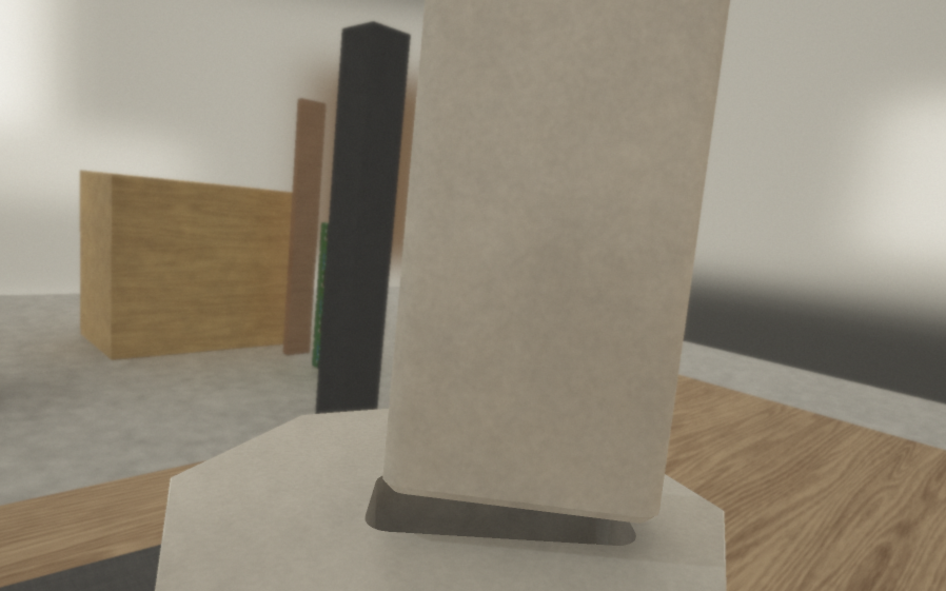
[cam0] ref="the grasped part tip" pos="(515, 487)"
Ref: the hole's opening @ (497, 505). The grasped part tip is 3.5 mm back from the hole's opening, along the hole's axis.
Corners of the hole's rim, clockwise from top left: (378, 471), (610, 485), (643, 547), (360, 530)
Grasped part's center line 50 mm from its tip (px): (564, 56)
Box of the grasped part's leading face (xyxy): [390, 456, 649, 524]
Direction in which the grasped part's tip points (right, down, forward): [-0.10, 0.99, 0.10]
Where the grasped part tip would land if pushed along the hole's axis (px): (513, 514)
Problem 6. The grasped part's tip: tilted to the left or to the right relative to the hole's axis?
Left
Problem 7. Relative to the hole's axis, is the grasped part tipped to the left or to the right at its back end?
Right
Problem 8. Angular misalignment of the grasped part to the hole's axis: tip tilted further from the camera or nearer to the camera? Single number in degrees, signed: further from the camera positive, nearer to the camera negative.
-5
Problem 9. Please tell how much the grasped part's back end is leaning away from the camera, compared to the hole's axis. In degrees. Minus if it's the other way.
5
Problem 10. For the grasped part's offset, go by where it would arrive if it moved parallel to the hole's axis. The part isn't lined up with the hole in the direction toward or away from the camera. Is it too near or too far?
Too near
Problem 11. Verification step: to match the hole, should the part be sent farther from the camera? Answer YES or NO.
YES
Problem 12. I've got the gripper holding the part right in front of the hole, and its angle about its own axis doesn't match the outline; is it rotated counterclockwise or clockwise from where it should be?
It's rotated 3° clockwise from where it should be.
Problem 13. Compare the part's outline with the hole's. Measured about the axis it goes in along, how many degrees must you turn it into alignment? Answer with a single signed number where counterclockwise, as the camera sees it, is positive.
+3 degrees
